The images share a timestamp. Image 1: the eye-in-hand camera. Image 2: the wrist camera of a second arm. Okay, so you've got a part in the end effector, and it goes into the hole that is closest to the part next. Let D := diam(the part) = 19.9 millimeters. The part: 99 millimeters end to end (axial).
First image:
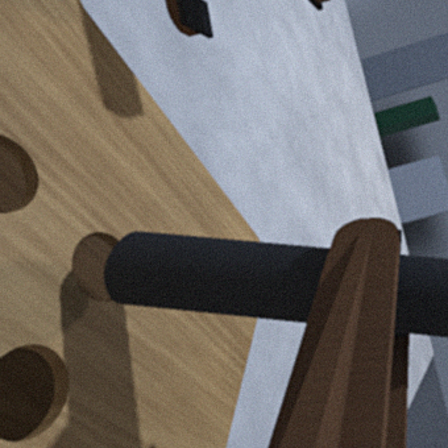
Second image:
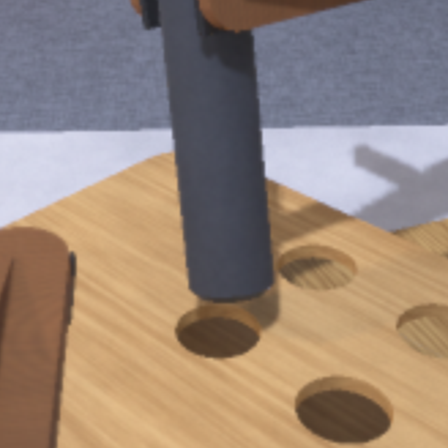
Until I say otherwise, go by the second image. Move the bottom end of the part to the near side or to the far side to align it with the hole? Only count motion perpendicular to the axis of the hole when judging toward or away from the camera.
near side
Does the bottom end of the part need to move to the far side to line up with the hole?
no
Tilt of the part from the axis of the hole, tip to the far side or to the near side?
near side
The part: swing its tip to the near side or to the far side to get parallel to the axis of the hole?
far side
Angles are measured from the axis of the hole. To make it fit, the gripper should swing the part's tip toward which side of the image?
Left
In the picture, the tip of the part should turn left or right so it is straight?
left
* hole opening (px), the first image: (103, 266)
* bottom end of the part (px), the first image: (125, 266)
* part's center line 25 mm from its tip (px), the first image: (211, 274)
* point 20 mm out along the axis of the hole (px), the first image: (165, 249)
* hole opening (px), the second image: (218, 330)
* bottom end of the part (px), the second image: (232, 292)
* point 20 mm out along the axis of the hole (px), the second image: (217, 260)
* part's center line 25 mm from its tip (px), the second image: (222, 187)
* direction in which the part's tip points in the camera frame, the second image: [0.12, 0.97, 0.19]
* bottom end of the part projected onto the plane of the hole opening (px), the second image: (232, 324)
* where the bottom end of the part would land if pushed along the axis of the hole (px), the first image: (94, 274)
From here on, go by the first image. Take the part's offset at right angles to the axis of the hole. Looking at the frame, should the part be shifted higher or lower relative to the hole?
Higher
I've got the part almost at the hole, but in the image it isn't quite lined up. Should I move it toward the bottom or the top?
top
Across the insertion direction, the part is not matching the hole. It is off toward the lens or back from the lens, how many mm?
Toward the lens, 3.5 mm.
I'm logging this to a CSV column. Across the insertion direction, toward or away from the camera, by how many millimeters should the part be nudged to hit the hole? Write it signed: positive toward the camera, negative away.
-3.5
